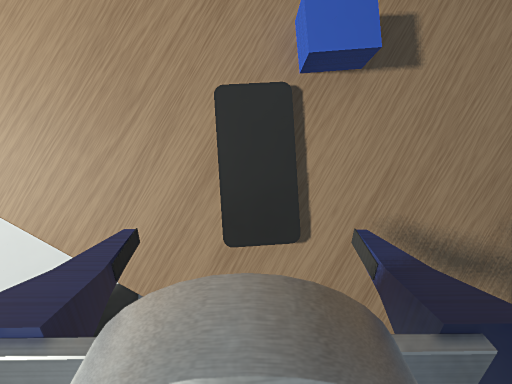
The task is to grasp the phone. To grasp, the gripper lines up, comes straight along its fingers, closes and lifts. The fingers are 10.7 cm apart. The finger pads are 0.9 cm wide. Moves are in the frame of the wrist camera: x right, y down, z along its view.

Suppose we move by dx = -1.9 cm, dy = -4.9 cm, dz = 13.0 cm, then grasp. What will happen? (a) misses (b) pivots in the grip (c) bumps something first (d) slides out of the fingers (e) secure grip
c
